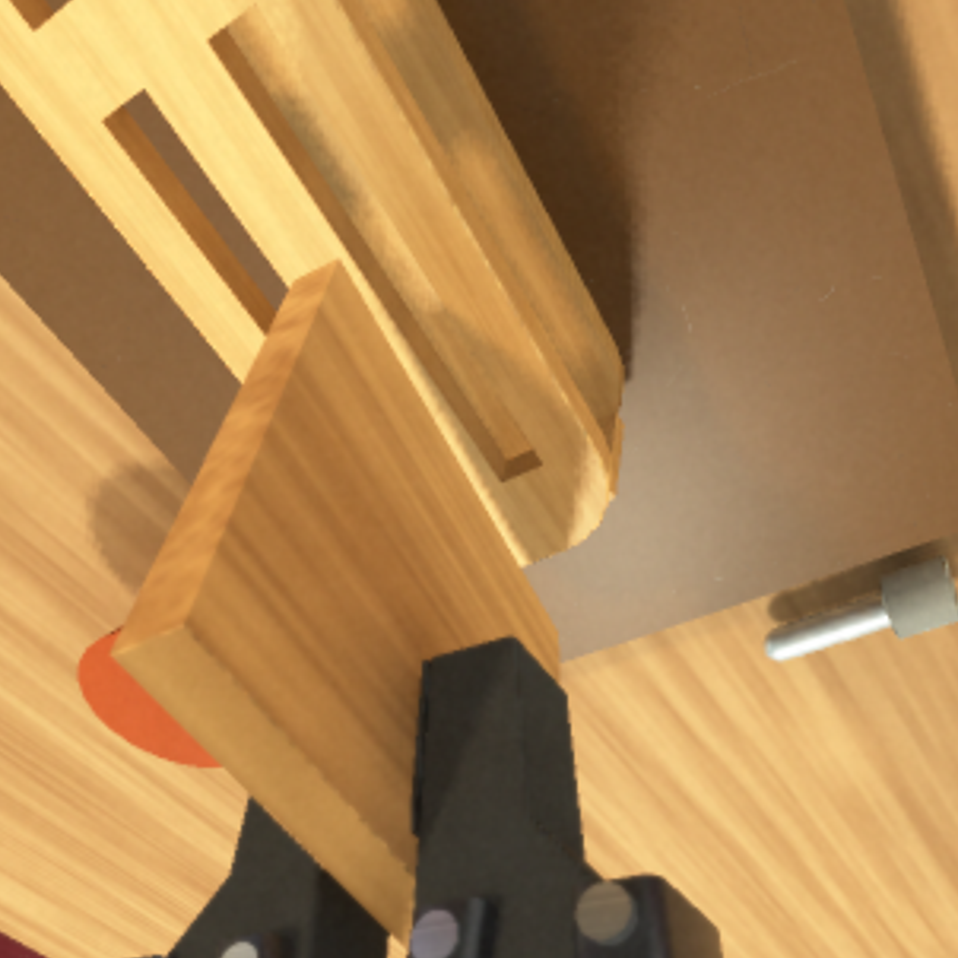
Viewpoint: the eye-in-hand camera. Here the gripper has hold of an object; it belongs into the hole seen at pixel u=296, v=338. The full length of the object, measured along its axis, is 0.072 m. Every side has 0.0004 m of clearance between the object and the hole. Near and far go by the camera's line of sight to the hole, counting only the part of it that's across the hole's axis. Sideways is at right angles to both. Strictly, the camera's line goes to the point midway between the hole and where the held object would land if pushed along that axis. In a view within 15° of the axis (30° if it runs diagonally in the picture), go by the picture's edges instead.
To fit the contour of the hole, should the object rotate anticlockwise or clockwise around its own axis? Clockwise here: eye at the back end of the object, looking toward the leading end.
anticlockwise
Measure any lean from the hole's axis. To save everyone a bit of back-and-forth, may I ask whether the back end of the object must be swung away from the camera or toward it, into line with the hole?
Away
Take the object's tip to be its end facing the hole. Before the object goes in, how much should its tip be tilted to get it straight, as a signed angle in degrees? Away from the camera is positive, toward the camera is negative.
-6.0°
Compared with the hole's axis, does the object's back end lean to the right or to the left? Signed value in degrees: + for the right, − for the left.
4.3
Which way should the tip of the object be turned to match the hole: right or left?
Right
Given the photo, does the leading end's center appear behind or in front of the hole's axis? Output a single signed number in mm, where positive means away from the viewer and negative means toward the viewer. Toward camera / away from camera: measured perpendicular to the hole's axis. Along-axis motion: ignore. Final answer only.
2.8
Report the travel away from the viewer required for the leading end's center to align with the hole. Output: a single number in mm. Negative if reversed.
-2.8
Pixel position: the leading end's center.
[444, 480]
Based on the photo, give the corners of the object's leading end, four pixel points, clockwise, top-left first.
[293, 280], [339, 256], [558, 632], [521, 645]
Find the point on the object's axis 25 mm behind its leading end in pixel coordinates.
[429, 583]
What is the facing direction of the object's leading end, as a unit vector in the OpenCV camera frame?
[-0.01, -0.69, 0.72]
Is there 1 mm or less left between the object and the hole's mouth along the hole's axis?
no
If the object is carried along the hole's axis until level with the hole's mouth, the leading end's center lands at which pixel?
[456, 443]
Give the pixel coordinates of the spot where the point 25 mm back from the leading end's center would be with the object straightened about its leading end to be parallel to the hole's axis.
[407, 591]
